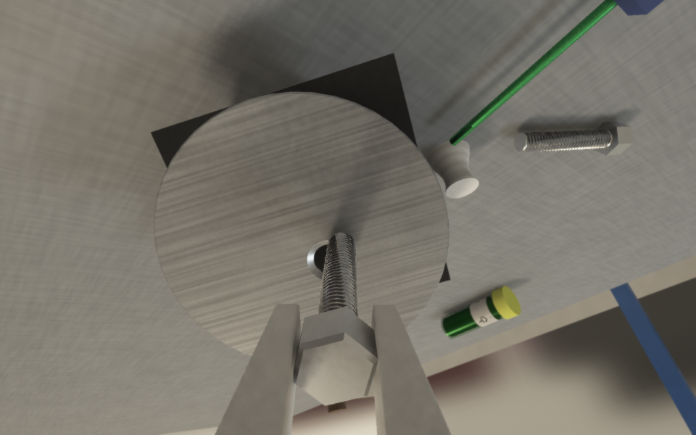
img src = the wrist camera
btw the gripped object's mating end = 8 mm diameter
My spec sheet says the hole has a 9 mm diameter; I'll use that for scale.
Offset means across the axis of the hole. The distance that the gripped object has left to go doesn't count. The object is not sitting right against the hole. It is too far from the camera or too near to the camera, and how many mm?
Too near to the camera, by 4.8 mm.
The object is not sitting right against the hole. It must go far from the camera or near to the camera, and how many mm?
Far from the camera, by 4.8 mm.
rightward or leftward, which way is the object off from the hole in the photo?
rightward
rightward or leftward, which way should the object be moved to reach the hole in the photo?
leftward
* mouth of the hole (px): (329, 260)
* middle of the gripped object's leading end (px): (341, 245)
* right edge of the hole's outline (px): (345, 261)
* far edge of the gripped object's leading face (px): (340, 258)
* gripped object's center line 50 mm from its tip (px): (334, 371)
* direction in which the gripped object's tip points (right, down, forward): [0.01, -0.33, 0.94]
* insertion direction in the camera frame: [-0.01, -0.33, 0.94]
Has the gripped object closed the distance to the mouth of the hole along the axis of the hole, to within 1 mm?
yes
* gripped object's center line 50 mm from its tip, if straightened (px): (341, 371)
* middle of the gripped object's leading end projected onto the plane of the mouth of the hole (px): (341, 244)
